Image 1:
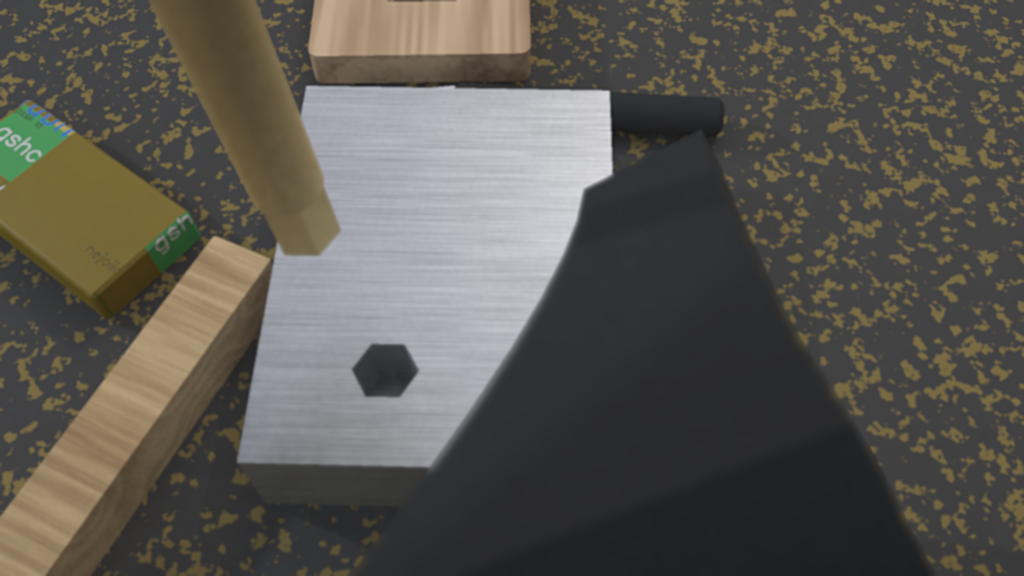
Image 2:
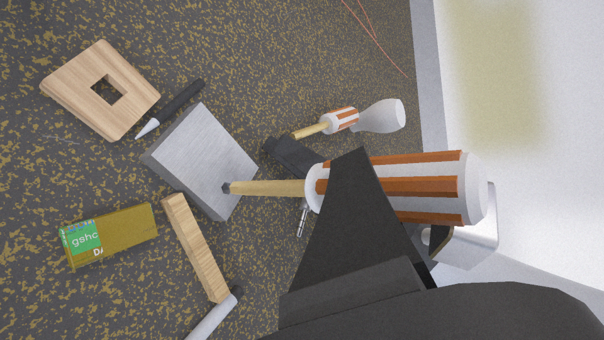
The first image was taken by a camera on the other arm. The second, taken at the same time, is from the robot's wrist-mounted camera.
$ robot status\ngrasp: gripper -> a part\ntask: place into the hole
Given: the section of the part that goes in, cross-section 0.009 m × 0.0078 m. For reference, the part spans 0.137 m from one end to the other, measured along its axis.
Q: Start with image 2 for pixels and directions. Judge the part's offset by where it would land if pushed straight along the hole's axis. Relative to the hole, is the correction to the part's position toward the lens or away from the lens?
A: Away from the lens
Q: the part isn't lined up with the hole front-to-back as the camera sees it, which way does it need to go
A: back, away from the camera
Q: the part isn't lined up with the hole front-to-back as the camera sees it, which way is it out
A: forward, toward the camera
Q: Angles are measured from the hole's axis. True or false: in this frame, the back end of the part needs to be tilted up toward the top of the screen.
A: True
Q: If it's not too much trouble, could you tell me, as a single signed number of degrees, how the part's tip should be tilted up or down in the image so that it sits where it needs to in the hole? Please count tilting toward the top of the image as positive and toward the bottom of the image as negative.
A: -3°
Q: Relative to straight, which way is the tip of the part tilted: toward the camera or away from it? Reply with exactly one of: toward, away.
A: away
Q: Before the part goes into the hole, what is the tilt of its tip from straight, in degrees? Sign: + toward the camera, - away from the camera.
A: -2°
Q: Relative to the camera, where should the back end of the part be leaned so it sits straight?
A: Away from the camera
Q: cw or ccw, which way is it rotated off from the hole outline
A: cw
